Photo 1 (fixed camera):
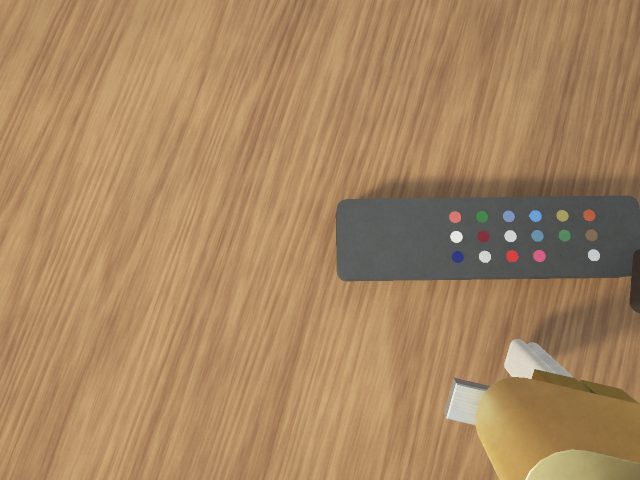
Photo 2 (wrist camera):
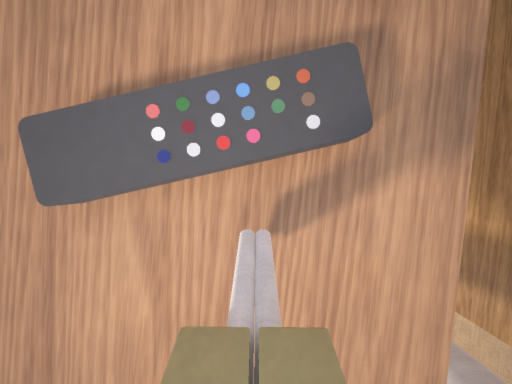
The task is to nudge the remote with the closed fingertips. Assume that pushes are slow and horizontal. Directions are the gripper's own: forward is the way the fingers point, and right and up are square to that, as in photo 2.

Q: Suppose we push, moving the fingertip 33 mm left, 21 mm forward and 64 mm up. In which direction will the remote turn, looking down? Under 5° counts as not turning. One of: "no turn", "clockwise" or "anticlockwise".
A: no turn
